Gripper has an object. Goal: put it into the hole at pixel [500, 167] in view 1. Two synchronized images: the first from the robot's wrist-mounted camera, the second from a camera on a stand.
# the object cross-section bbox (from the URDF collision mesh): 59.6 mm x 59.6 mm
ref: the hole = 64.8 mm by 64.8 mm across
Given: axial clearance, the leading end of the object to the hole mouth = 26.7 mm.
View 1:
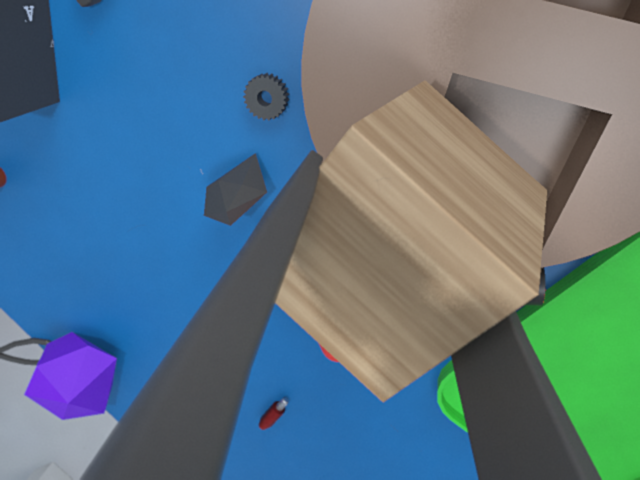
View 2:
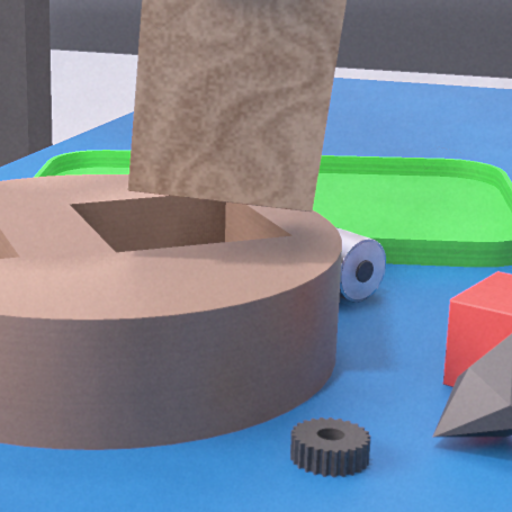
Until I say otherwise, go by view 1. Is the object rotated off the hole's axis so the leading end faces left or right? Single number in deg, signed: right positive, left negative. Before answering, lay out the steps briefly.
Leading end at x=431, y=189
50 mm back along its center line: x=396, y=241
If it were straight, that would be at x=429, y=250
The difference has a component of 30.8 px left
At about 3.22 px/mm, that's 30.8 / 3.22 = 9.6 mm
Its rear end leans asin(9.6 / 50) = 11° that way, so its leading end points right
Final answer: 11

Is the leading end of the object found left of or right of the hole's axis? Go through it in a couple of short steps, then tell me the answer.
Leading end at x=431, y=189, hole at x=500, y=167
Gap along the axis ≈ 26.7 mm
Pushed straight in, it lands at x=432, y=166
Its miss has a component of 67.7 px left
Scale that way ≈ 2.38 px/mm
Offset = 67.7 / 2.38 = 28.4 mm
Final answer: left

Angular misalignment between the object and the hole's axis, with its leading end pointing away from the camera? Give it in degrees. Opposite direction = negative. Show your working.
Leading end at x=431, y=189
50 mm back along its center line: x=396, y=241
If it were straight, that would be at x=429, y=250
The difference has a component of 12.0 px closer to the camera
At about 2.83 px/mm, that's 12.0 / 2.83 = 4.2 mm
Its rear end leans asin(4.2 / 50) = 5° that way, so its leading end points farther from the camera
Final answer: 5

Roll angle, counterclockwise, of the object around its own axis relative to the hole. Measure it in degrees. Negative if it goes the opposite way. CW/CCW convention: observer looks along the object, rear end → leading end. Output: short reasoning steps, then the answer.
Across its leading end, its midline runs from x=375, y=139 to x=486, y=240
Matched to the hole, that would run from x=362, y=164 to x=504, y=216
So it's rolled about 24° clockwise
Final answer: -24
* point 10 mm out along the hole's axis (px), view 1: x=502, y=175
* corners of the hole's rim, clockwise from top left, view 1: x=452, y=72, x=612, y=114, x=542, y=250, x=406, y=211
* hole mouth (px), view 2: x=175, y=219
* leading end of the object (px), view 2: x=224, y=163
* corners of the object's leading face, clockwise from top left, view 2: x=148, y=121, x=312, y=139, x=312, y=212, x=127, y=191
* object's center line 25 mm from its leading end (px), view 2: x=232, y=95
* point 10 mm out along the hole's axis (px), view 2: x=175, y=193
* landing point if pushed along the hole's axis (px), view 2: x=223, y=238
